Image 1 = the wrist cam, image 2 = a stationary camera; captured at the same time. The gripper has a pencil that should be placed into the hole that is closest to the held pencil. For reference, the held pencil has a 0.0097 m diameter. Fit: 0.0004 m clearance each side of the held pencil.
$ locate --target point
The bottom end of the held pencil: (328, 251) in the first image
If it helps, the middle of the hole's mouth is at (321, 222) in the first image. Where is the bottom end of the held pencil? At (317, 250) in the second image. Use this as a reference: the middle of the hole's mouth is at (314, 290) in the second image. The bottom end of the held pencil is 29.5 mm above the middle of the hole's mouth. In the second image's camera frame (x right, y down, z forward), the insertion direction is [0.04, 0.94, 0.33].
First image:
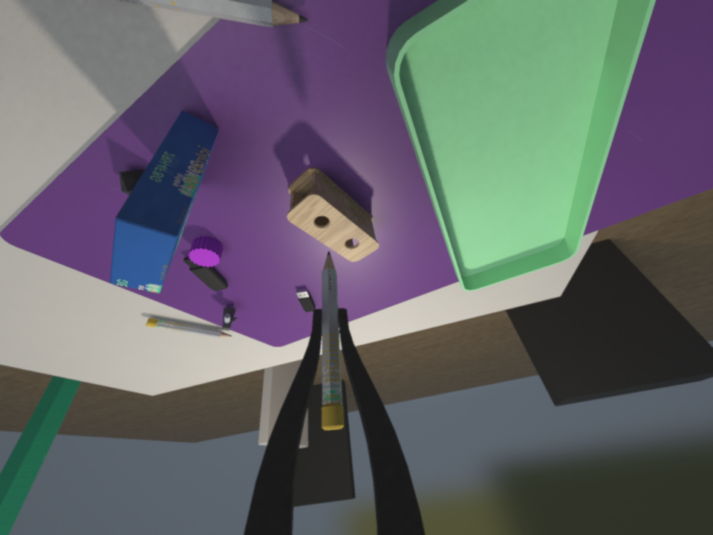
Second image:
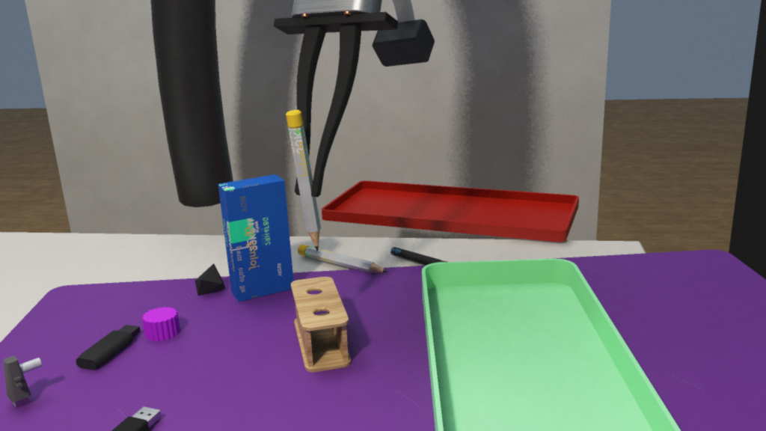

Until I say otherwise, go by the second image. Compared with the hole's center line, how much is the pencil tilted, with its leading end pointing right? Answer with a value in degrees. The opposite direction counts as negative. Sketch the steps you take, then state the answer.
Leading end at (317, 250)
50 mm back along its center line: (305, 181)
If it were straight, that would be at (311, 179)
The difference has a component of 6.7 px left
At about 1.54 px/mm, that's 6.7 / 1.54 = 4.4 mm
Its back end leans asin(4.4 / 50) = 5° that way, so its leading end points right
=> 5

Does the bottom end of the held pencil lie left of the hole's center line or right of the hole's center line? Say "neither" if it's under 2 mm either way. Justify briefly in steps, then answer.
Leading end at (317, 250), hole at (314, 290)
Gap along the axis ≈ 29.5 mm
Pushed straight in, it lands at (320, 290)
Its miss has a component of 5.7 px right
Scale that way ≈ 1.46 px/mm
Offset = 5.7 / 1.46 = 3.9 mm
=> right

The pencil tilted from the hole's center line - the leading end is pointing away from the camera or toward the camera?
away
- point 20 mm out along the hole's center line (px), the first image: (323, 243)
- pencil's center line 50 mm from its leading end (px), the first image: (330, 327)
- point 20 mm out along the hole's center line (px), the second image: (312, 264)
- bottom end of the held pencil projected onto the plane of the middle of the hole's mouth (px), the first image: (326, 219)
